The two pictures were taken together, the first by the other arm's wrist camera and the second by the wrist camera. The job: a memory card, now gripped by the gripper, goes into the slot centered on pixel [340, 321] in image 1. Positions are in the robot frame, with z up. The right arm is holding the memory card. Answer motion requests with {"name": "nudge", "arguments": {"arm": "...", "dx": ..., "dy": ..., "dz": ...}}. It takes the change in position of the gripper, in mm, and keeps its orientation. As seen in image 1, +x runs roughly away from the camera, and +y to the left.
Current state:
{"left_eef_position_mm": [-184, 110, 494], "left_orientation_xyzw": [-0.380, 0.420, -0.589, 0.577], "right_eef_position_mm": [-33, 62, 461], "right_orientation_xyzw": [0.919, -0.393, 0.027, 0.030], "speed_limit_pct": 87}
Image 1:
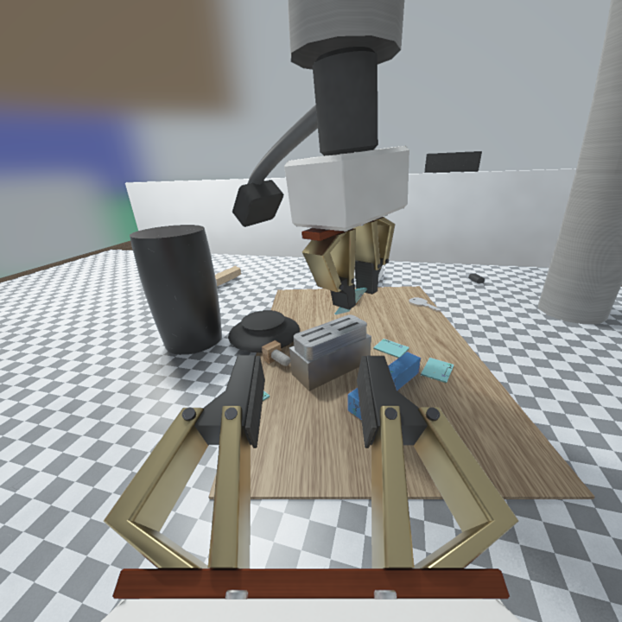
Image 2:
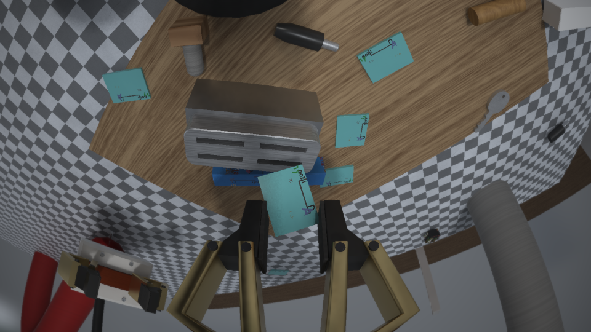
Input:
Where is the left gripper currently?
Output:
[-184, 110, 494]
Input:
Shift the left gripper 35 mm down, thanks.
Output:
{"name": "nudge", "arguments": {"arm": "left", "dx": 0, "dy": 0, "dz": -35}}
